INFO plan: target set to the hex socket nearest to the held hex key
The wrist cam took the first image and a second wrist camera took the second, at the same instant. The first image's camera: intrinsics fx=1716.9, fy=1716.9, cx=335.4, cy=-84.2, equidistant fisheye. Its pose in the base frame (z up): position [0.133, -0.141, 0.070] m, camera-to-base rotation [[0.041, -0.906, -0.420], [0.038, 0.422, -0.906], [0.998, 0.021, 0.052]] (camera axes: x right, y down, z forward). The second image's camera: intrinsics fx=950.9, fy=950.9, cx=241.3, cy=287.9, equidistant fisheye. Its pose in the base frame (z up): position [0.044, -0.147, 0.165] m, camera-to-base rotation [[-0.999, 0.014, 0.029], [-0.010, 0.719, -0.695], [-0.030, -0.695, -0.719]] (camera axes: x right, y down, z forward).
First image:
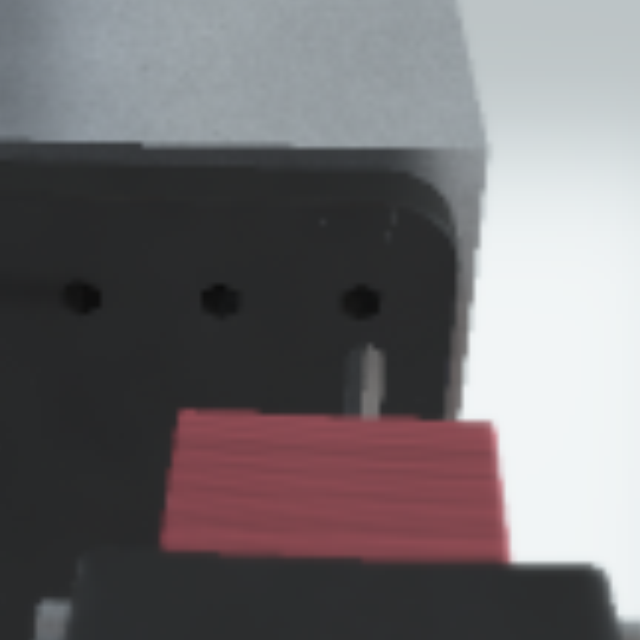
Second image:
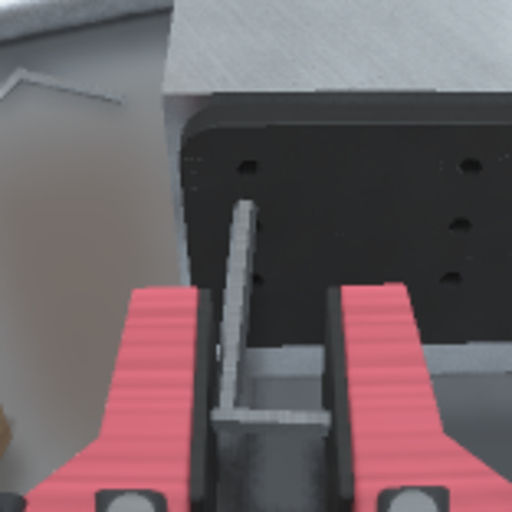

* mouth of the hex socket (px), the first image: [360, 303]
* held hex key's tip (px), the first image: [365, 358]
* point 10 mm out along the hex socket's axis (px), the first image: [366, 382]
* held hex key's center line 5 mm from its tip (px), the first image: [362, 397]
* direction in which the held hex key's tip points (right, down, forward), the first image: [0.06, -0.36, 0.93]
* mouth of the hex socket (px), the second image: [249, 169]
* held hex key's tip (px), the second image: [245, 205]
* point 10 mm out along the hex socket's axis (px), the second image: [249, 216]
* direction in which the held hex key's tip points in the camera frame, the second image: [0.07, -0.78, 0.62]
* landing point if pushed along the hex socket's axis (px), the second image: [246, 169]
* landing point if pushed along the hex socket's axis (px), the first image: [360, 298]

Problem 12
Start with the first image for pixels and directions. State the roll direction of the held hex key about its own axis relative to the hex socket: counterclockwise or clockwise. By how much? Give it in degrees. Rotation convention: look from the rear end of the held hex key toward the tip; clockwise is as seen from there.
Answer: Unclear from this view: somewhere between 21.0° clockwise and 15.0° counterclockwise. I'd look again from closer, or from another side.

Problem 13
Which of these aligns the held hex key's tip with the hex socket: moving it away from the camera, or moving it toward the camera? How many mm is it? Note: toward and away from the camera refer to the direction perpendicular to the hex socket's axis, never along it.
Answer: away, 0.5 mm
